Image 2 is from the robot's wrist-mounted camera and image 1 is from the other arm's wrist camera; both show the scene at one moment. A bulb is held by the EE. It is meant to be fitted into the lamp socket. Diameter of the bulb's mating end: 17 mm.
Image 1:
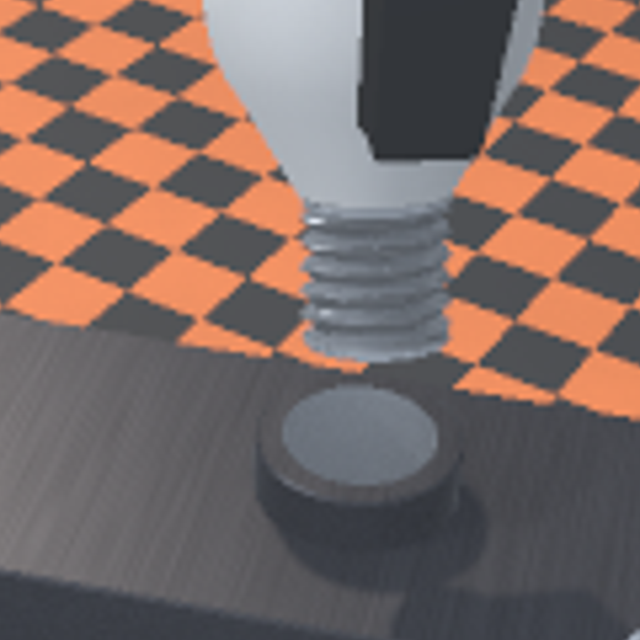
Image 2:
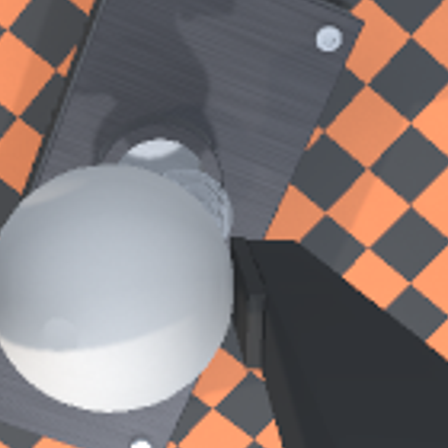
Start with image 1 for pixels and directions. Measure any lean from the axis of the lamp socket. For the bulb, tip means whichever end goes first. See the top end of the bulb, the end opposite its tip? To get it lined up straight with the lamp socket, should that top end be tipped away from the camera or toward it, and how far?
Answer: Toward the camera, 21 degrees.

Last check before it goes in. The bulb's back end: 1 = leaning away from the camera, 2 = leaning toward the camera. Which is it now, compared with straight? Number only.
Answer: 1

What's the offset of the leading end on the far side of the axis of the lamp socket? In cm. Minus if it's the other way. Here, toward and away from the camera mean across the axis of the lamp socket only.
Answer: -0.4

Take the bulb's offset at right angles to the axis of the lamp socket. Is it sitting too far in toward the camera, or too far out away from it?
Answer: Too far in toward the camera

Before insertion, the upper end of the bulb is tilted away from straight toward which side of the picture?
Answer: Left

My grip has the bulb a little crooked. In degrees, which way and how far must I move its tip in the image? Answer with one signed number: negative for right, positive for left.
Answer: 4°

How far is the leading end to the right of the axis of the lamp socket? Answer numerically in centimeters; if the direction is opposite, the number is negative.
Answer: 0.1
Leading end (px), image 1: (376, 343)
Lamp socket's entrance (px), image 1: (360, 434)
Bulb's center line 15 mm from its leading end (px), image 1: (375, 210)
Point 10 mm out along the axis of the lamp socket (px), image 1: (364, 367)
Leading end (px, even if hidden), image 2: (188, 211)
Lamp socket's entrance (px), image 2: (159, 185)
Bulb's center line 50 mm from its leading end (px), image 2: (79, 318)
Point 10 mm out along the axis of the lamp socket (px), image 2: (161, 201)
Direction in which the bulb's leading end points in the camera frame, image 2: [0.36, -0.32, 0.87]
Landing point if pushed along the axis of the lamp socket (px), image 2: (182, 184)
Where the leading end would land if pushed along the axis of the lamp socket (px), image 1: (368, 458)

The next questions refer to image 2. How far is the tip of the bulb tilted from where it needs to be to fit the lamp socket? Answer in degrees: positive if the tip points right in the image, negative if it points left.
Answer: +21°

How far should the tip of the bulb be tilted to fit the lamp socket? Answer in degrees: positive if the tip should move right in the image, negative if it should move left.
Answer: -21°
